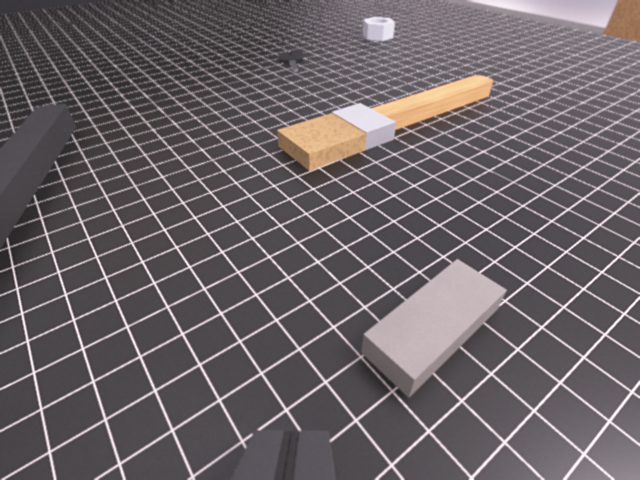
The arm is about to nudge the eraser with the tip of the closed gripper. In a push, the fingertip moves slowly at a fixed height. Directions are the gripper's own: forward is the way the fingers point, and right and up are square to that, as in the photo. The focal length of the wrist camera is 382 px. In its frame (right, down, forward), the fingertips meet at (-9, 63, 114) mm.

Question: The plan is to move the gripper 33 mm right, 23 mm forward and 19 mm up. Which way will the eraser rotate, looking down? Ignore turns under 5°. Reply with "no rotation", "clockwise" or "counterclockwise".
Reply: no rotation
